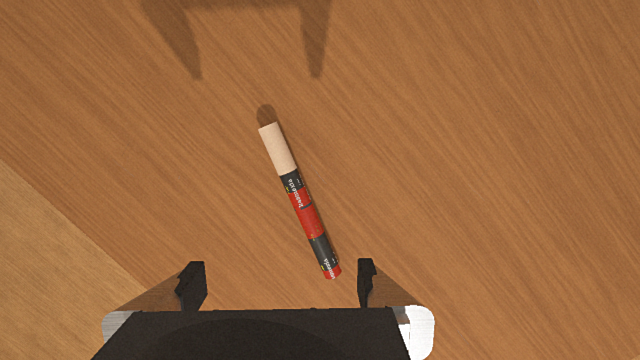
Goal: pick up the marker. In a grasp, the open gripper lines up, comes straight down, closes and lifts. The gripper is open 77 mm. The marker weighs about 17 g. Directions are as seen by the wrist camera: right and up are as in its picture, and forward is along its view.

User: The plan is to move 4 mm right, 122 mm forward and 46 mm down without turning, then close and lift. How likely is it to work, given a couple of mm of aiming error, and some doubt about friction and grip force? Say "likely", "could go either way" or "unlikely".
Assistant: unlikely

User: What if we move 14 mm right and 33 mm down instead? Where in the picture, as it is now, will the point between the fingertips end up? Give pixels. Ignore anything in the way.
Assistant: (309, 341)
